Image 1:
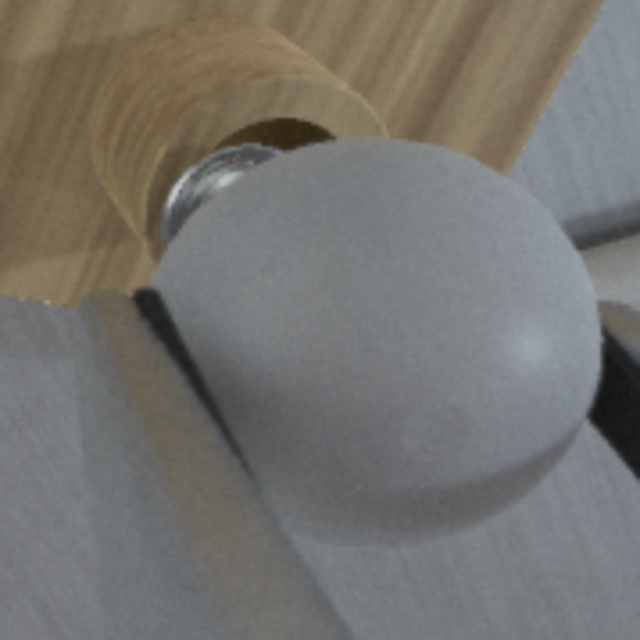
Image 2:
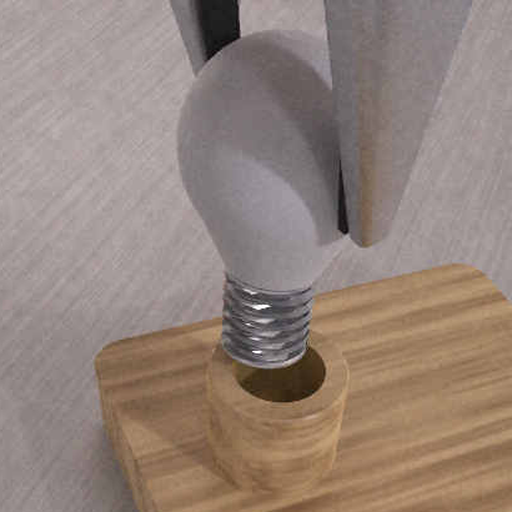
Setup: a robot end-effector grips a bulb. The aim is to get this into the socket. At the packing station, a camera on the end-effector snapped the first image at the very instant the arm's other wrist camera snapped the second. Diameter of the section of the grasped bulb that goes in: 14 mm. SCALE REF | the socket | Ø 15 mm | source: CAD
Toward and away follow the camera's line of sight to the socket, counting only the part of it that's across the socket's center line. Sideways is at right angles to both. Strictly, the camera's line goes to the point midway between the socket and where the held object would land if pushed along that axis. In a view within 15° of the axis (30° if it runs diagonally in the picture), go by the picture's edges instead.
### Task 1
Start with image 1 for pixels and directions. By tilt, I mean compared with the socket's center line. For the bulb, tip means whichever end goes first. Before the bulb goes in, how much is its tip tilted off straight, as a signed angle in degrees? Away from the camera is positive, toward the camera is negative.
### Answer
+9°

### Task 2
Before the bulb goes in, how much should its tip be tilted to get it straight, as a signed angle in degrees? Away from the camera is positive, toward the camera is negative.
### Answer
-9°

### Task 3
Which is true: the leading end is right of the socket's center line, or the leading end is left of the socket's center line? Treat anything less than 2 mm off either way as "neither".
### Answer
left

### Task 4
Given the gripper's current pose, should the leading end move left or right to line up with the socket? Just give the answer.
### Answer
right
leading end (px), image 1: (239, 216)
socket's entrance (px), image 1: (268, 196)
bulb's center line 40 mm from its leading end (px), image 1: (404, 397)
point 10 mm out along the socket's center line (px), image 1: (310, 242)
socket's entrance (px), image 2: (279, 368)
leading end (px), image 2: (263, 345)
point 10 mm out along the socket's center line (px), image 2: (283, 320)
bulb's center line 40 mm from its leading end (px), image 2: (292, 78)
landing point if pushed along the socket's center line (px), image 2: (262, 357)
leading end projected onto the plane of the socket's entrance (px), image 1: (228, 204)

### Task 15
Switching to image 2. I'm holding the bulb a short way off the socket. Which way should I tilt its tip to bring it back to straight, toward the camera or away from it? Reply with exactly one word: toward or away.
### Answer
away

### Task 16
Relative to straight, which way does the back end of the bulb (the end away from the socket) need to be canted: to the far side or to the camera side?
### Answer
Camera side
